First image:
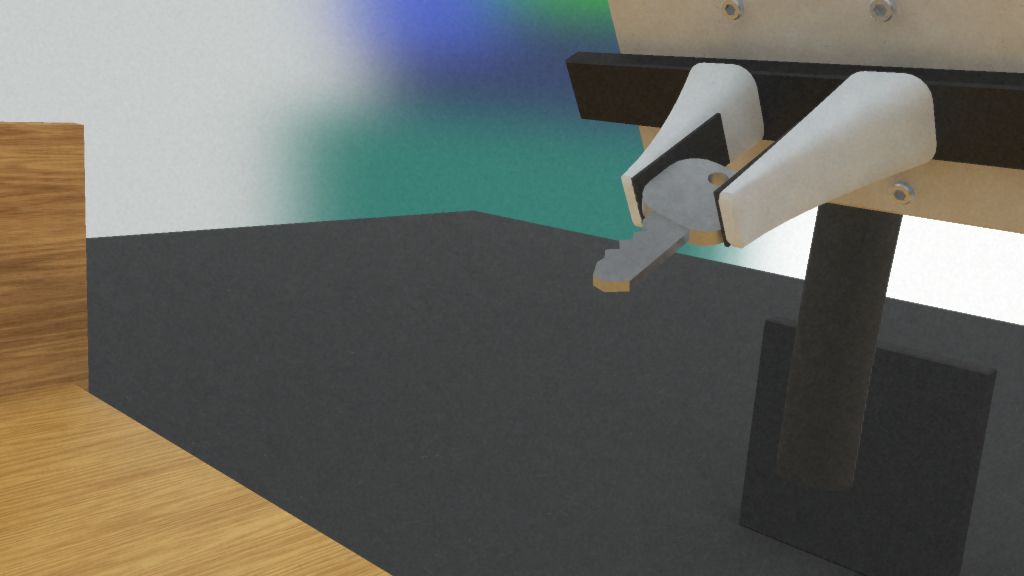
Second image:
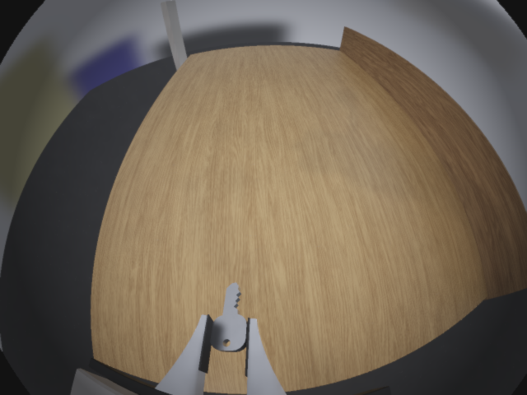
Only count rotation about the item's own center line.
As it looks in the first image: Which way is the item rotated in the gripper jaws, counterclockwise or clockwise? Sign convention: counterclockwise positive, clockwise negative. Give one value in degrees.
-18.8

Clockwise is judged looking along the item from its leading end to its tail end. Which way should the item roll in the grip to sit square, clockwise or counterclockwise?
counterclockwise

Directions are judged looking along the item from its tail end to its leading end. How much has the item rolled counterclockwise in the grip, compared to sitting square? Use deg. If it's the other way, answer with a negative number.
+18.8
